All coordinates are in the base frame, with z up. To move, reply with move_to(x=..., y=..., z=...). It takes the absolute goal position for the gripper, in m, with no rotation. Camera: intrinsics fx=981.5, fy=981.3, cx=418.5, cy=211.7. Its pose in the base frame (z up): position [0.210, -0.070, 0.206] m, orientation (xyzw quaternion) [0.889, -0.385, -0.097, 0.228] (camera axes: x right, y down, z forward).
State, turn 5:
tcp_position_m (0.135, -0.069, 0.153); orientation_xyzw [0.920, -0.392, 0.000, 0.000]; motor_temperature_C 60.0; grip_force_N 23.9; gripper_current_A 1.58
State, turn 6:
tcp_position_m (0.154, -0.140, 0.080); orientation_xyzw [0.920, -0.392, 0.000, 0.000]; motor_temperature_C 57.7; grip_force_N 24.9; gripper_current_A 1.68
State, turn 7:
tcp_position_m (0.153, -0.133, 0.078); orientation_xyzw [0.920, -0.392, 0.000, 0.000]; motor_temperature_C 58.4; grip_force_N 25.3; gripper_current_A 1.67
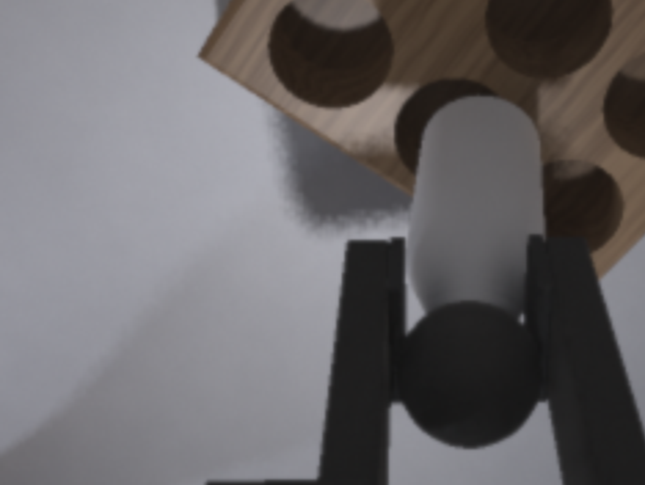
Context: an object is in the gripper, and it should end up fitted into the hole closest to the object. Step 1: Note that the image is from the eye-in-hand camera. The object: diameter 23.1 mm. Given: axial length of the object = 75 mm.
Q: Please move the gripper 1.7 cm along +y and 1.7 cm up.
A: move_to(x=0.153, y=-0.116, z=0.095)

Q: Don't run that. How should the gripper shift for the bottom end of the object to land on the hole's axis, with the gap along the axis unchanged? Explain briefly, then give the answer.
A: Now at (0.153, -0.133, 0.078)
Move by (-0.004, 0.003, 0.000)
x: 0.153 - 0.004 = 0.149
y: -0.133 + 0.003 = -0.130
z: 0.078 + 0.000 = 0.078
=> move_to(x=0.149, y=-0.130, z=0.078)
